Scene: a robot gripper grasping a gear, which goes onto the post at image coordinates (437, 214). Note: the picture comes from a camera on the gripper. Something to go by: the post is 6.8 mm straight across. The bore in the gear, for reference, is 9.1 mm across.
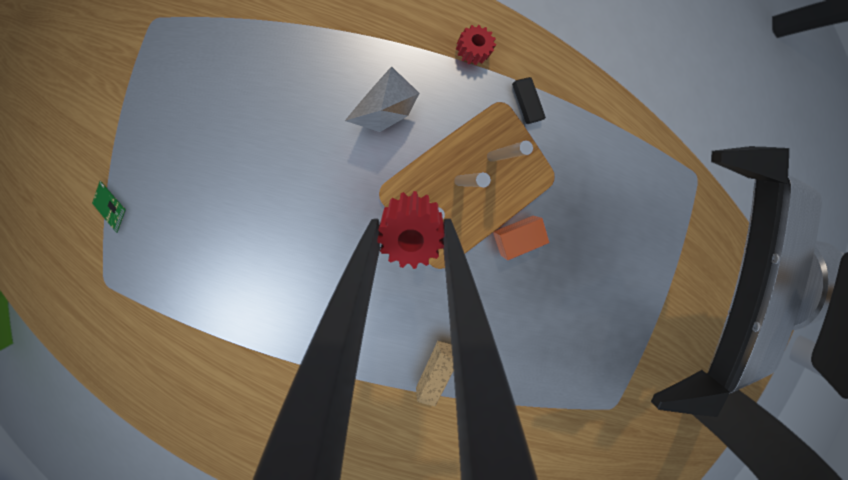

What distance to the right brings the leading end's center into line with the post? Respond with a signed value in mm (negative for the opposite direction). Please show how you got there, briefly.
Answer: Leading end at (412, 219), post at (437, 214)
Gap along the axis ≈ 20.7 mm
Pushed straight on, it lands at (410, 214)
Its miss has a component of 27.0 px to the left
Scale that way ≈ 2.22 px/mm
Offset = 27.0 / 2.22 = 12.2 mm
Answer: 12.2
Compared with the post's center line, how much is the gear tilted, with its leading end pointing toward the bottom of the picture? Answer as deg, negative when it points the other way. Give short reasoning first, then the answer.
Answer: Leading end at (412, 219)
10 mm back along its center line: (411, 231)
If it were straight, that would be at (413, 222)
The difference has a component of 9.6 px toward the bottom of the picture
At about 2.76 px/mm, that's 9.6 / 2.76 = 3.5 mm
Its rear end leans asin(3.5 / 10) = 20° that way, so its leading end points toward the top of the picture
Answer: -20
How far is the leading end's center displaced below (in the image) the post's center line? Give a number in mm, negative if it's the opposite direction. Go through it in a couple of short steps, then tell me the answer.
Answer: Leading end at (412, 219), post at (437, 214)
Gap along the axis ≈ 20.7 mm
Pushed straight on, it lands at (410, 214)
Its miss has a component of 0.7 px toward the top of the picture
Scale that way ≈ 2.21 px/mm
Offset = 0.7 / 2.21 = 0.3 mm
Answer: -0.3
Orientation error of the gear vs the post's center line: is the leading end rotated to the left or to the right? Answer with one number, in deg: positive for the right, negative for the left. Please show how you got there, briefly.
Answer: Leading end at (412, 219)
10 mm back along its center line: (411, 231)
If it were straight, that would be at (413, 222)
The difference has a component of 2.1 px to the left
At about 2.78 px/mm, that's 2.1 / 2.78 = 0.8 mm
Its rear end leans asin(0.8 / 10) = 5° that way, so its leading end points to the right
Answer: 5
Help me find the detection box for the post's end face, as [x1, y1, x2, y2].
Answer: [429, 207, 444, 222]
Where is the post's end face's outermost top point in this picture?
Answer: (437, 207)
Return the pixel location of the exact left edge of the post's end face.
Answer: (429, 214)
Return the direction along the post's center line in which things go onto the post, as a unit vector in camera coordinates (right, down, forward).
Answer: [-0.08, -0.17, 0.98]
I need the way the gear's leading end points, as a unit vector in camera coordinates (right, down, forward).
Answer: [0.00, -0.50, 0.86]
